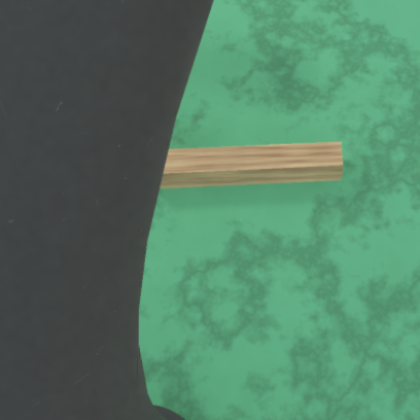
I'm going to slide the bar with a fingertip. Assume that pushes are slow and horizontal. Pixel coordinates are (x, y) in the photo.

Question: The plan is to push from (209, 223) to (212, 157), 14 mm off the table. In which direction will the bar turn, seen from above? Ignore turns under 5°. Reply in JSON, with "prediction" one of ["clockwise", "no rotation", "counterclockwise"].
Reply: {"prediction": "clockwise"}
